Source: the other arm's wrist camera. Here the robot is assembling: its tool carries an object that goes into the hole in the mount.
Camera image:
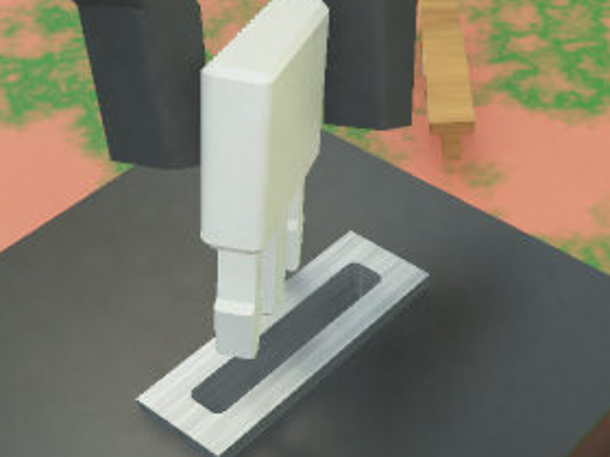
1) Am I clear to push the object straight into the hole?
No. Tilt the object's upper end 11° to the left and 15° nearer to the camera, pivoting on its lower end. Roll it 32° clockwise, as seen from its upper end. Move the object 3.5 mm to the right and 1.8 mm nearer to the camera. Then slide it straight in.

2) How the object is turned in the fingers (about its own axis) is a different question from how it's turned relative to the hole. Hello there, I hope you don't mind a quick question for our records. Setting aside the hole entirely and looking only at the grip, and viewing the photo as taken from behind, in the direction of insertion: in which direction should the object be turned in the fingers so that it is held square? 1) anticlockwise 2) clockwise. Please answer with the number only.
2

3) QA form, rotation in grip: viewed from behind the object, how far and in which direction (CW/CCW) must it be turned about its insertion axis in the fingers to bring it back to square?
32° CW

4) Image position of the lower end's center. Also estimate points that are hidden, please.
(261, 304)

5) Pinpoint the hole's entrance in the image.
(290, 333)

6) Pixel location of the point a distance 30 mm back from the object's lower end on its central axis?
(269, 104)

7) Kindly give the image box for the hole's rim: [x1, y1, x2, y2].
[185, 259, 385, 417]

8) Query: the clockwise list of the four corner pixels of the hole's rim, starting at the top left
(185, 394), (353, 259), (385, 277), (218, 417)

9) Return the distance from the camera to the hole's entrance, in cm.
16.5 cm

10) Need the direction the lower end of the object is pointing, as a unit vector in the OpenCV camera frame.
[-0.14, 0.80, 0.58]

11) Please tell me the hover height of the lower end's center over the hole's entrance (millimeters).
5.3 mm

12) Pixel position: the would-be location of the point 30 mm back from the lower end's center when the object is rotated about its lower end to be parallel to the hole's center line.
(228, 133)

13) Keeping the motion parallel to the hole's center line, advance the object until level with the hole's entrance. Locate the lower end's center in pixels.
(265, 328)

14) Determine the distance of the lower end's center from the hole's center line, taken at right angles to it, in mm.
3.9 mm
